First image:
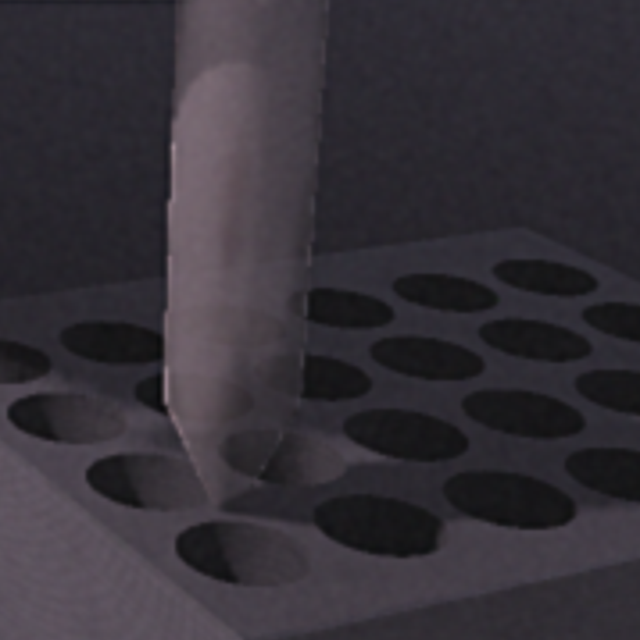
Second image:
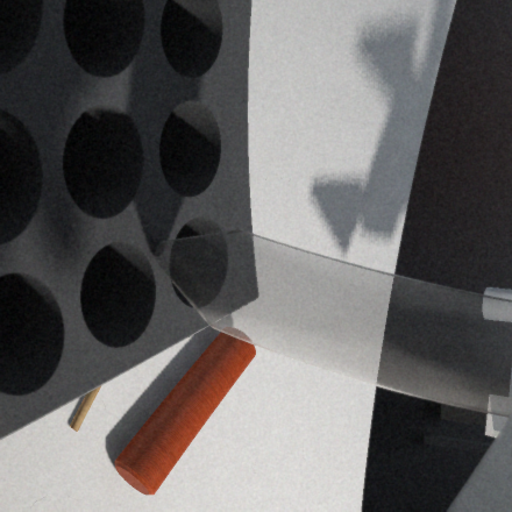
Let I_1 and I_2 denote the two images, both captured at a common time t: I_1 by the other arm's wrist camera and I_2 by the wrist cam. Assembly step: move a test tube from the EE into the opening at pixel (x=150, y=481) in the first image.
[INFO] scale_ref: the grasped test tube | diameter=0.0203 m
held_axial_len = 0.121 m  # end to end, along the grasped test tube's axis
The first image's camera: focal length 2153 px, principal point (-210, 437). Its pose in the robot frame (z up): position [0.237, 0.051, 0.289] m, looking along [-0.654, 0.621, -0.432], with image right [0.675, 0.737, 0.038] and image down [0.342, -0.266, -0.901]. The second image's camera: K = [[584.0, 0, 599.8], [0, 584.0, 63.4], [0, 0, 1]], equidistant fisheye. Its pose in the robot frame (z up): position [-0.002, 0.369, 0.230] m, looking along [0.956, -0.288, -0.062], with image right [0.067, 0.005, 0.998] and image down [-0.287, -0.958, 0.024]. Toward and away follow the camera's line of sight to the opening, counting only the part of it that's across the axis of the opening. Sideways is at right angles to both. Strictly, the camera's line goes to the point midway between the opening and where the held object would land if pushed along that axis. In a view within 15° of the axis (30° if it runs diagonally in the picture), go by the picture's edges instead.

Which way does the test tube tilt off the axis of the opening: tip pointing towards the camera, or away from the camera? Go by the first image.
Away

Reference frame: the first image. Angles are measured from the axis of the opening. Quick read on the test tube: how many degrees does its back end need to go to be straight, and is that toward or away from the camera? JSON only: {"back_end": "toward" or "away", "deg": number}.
{"back_end": "away", "deg": 7}

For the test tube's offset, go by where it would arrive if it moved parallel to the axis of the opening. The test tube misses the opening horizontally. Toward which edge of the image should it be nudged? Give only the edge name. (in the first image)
left

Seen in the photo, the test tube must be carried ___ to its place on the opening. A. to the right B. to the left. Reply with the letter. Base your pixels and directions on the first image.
B

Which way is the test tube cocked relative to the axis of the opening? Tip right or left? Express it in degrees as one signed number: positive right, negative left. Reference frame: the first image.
+4

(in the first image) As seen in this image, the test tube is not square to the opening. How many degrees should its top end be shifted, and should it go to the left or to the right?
4 degrees, to the right

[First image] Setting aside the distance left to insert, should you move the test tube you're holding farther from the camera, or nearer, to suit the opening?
Farther

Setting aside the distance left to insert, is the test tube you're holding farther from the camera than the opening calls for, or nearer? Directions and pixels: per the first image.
Nearer
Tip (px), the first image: (226, 499)
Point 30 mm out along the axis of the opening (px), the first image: (172, 308)
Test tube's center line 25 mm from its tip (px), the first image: (234, 360)
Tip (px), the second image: (163, 253)
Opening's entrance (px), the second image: (120, 295)
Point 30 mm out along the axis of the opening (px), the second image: (234, 333)
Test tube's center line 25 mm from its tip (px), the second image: (260, 291)
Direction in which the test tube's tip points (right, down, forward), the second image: [-0.99, -0.16, 0.02]
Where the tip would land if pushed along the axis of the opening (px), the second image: (157, 251)
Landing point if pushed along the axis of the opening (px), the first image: (225, 508)

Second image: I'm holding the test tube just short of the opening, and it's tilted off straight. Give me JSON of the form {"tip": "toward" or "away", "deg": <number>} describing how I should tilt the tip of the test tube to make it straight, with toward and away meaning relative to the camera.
{"tip": "away", "deg": 6}

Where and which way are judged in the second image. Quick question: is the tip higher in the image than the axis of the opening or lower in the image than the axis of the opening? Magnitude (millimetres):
11 mm higher

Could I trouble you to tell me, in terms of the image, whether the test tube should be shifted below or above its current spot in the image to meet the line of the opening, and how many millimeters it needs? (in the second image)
Below, 11 mm

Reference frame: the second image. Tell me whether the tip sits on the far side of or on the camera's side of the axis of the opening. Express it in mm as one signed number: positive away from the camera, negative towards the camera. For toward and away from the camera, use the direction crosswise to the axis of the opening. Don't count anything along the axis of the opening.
+8

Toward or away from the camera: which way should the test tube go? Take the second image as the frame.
Toward the camera
